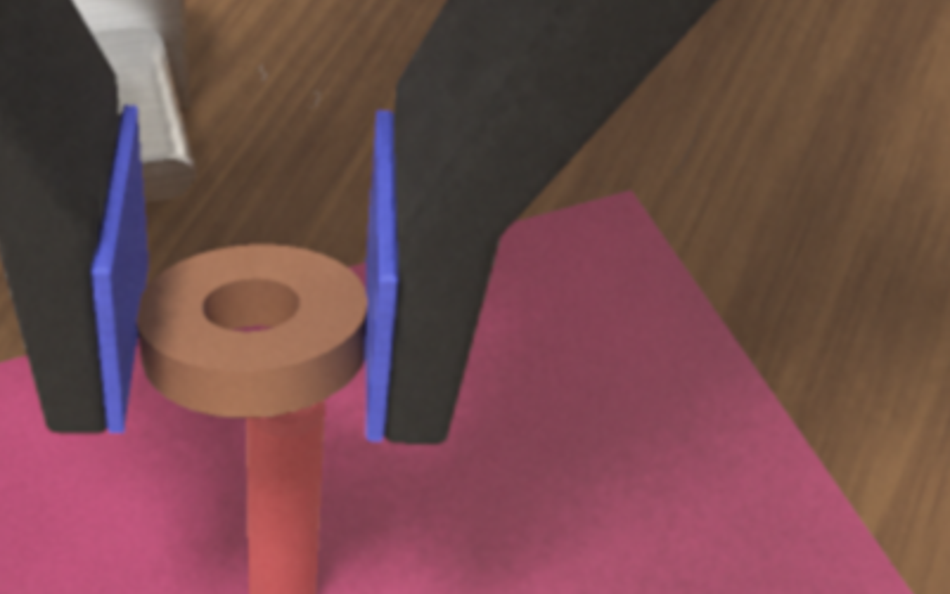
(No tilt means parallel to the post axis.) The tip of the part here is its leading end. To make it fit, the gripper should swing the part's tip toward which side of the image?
Left
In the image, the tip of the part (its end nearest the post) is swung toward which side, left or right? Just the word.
right
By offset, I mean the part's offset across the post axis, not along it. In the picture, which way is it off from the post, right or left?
left
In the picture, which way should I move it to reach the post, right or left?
right
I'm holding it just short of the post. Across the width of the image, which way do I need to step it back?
To the right.
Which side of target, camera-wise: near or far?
Near.
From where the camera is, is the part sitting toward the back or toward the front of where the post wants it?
front
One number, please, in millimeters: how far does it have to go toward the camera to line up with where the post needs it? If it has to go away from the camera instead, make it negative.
-3.9 mm
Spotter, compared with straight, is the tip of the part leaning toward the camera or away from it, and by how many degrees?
Toward the camera, 15°
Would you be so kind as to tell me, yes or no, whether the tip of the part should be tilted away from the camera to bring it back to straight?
Yes
